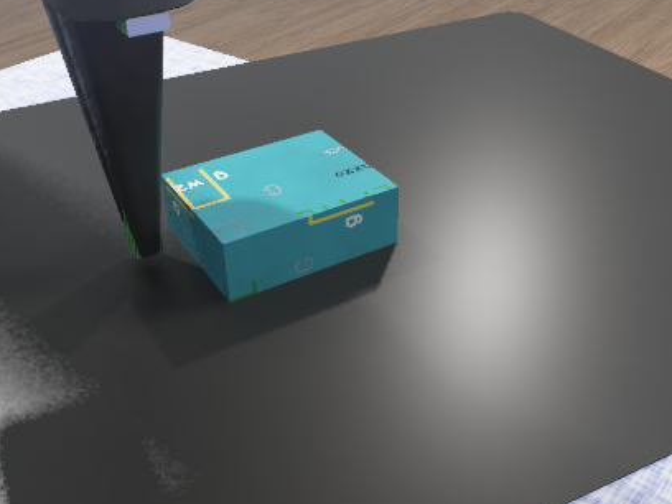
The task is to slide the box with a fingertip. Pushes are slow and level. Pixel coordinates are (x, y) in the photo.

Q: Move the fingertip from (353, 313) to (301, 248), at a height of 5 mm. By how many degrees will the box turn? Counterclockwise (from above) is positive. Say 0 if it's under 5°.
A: 0
